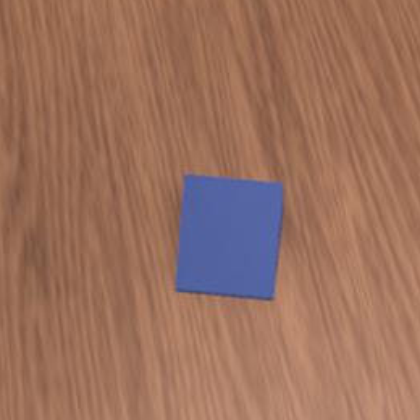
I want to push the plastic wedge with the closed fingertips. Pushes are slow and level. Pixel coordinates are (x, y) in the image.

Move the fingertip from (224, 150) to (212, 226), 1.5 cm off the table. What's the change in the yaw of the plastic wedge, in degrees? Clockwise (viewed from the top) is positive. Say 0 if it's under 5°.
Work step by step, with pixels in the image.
In the image, it goes mostly down.
The center of mass is at (231, 229).
The push's line passes left of the center of mass.
Pushing down, left of the center of mass, turns it counterclockwise.
Answer: -26
